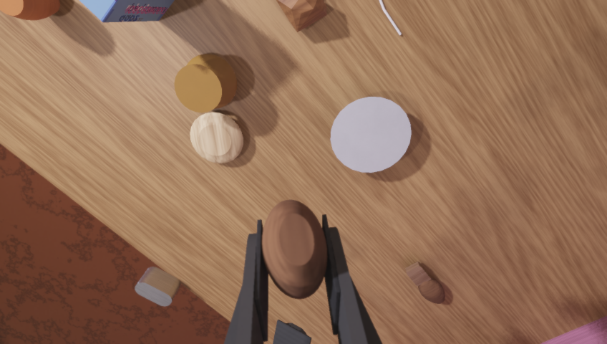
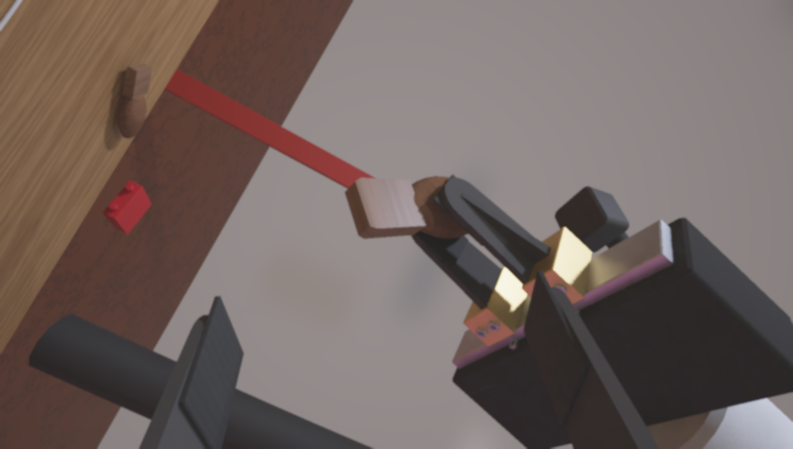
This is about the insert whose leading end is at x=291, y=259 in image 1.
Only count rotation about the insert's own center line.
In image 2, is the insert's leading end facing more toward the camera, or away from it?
toward
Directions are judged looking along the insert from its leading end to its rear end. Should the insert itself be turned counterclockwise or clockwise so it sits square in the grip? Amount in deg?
counterclockwise, 6 degrees
